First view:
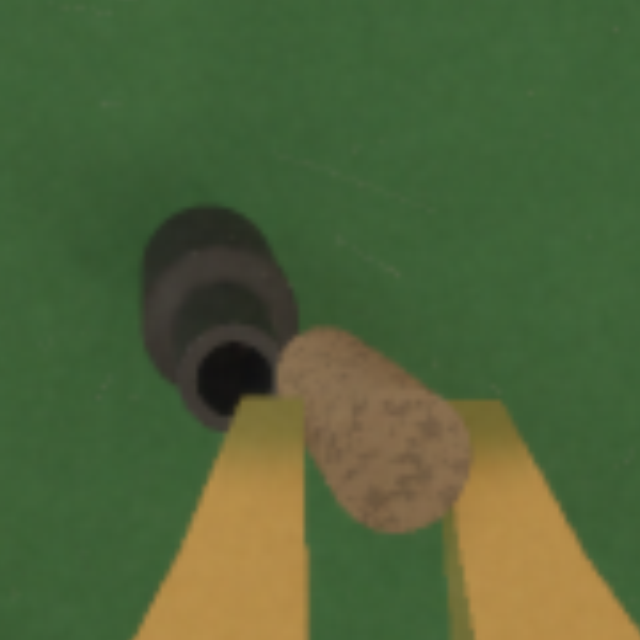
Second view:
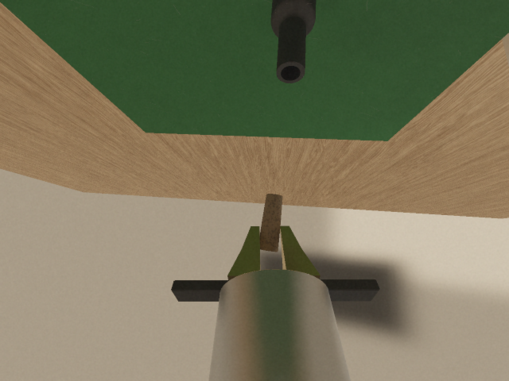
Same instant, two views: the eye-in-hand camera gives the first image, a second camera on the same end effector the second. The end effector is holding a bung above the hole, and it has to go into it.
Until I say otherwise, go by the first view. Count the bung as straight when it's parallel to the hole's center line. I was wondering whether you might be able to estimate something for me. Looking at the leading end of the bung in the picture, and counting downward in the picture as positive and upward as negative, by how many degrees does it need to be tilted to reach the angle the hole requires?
-3°

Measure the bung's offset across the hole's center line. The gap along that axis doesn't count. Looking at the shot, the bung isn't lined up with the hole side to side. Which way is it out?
Right

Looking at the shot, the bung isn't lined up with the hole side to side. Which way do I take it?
Left

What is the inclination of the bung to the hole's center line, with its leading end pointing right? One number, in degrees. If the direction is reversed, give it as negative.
-3

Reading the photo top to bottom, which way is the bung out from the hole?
Toward the top
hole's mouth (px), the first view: (234, 379)
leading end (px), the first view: (324, 376)
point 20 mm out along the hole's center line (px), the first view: (241, 409)
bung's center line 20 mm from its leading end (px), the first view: (358, 413)
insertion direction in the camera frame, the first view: [-0.08, -0.10, 0.99]
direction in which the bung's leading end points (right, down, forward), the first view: [-0.14, -0.06, 0.99]
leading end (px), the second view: (274, 195)
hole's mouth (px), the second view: (290, 73)
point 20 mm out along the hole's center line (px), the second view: (289, 97)
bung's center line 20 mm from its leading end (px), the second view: (271, 222)
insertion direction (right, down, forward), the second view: [0.08, -0.97, 0.24]
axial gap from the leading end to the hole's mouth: 87 mm
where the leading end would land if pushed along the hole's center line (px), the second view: (280, 94)
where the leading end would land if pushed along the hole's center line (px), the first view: (265, 256)
